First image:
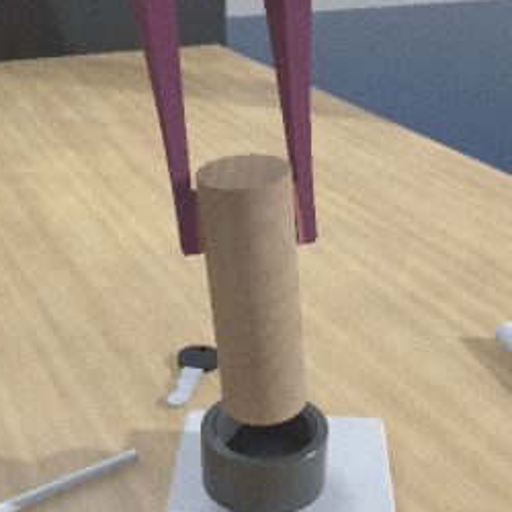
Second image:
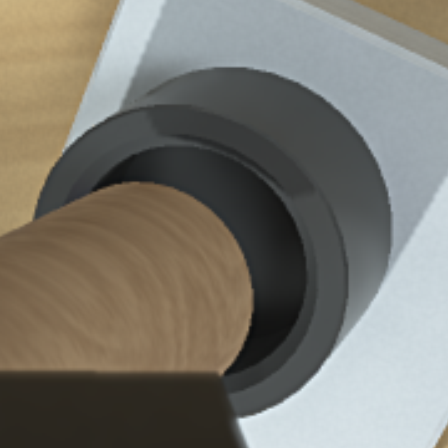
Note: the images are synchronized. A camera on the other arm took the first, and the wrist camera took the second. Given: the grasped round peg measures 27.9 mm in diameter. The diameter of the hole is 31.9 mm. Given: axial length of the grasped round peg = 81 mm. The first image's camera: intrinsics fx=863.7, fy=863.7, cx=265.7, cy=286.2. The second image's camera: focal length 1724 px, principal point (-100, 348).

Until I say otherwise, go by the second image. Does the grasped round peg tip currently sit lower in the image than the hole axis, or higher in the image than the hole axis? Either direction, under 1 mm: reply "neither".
neither
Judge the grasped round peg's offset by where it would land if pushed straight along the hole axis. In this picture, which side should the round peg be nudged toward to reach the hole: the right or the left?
It should be nudged toward the right.
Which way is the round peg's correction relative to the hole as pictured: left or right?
Right
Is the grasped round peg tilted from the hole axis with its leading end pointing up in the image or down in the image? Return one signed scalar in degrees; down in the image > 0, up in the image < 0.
+6.0
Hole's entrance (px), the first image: (264, 425)
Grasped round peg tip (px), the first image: (265, 399)
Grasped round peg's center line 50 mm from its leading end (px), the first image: (252, 265)
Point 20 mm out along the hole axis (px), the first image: (266, 375)
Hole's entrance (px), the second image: (181, 268)
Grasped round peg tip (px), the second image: (143, 292)
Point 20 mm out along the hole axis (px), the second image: (122, 321)
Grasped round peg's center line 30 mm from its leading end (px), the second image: (44, 355)
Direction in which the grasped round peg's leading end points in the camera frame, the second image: [0.48, -0.26, 0.84]
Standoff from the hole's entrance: 11 mm
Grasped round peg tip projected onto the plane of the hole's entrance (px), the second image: (175, 264)
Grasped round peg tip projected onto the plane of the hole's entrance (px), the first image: (264, 426)
